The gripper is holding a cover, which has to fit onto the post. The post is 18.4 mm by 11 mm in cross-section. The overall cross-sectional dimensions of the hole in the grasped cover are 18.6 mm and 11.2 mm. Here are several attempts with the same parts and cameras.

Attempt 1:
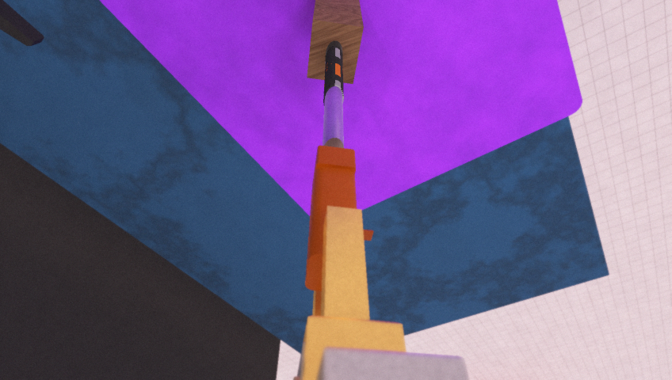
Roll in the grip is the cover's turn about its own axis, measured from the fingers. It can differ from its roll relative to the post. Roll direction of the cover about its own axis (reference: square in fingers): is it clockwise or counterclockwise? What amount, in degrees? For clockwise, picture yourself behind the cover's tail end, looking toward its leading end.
0°
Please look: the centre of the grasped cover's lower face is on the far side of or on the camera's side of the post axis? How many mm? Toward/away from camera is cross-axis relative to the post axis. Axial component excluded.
0.0 mm
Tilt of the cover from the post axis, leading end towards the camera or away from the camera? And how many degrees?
0°
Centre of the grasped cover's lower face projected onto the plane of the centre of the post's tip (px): [333, 152]
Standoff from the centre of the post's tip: 12.7 mm

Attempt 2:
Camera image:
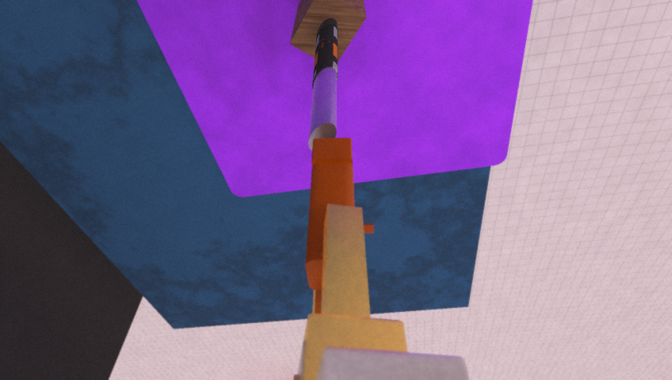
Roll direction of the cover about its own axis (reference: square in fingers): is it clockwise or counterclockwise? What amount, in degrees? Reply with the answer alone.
10° counterclockwise
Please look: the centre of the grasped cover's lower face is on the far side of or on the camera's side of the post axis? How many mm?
6.5 mm to the far side
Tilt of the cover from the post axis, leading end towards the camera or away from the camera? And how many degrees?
4° towards
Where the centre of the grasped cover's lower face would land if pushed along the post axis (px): [333, 149]
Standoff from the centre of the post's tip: 6.9 mm

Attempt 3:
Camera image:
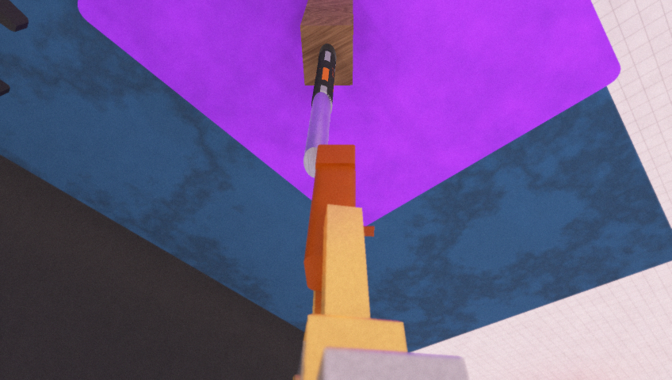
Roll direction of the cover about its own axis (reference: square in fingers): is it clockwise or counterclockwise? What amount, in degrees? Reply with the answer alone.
10° counterclockwise
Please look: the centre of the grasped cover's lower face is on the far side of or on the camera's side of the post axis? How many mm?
0.9 mm to the camera's side
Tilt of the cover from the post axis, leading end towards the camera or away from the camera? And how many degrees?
2° towards
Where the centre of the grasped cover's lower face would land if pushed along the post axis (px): [337, 163]
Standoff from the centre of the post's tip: 1.5 mm

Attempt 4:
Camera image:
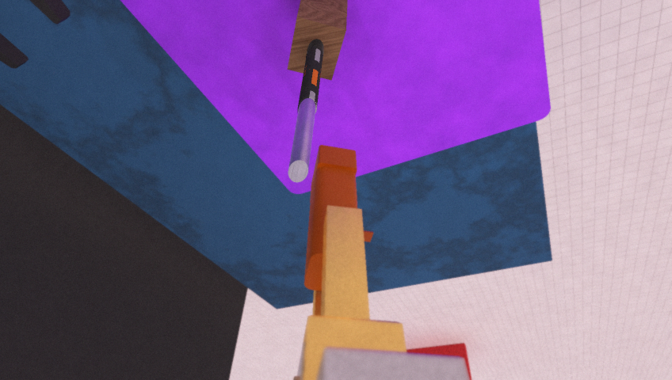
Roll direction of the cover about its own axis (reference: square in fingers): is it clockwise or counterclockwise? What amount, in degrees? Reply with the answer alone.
3° clockwise
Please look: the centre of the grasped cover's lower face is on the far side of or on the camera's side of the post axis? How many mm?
24.3 mm to the camera's side
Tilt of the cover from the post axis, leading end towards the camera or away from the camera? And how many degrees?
8° away
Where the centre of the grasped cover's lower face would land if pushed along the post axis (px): [334, 142]
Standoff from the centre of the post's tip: 18.1 mm

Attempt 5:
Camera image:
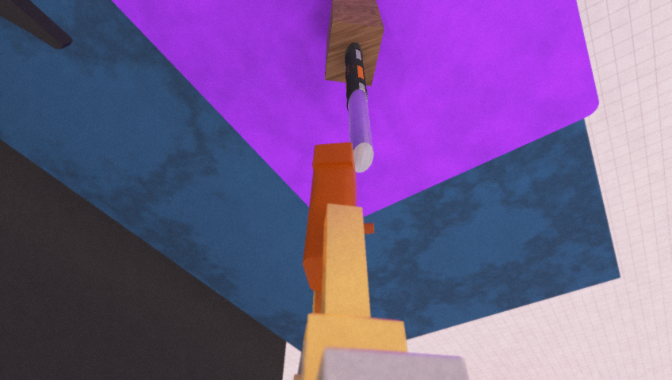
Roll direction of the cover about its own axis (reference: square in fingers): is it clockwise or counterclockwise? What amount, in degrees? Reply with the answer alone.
15° counterclockwise
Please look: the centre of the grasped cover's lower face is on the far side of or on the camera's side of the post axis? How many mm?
2.3 mm to the camera's side
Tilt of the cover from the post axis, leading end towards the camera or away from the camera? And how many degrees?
3° towards
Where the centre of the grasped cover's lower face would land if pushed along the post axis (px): [336, 155]
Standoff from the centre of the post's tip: 7.0 mm
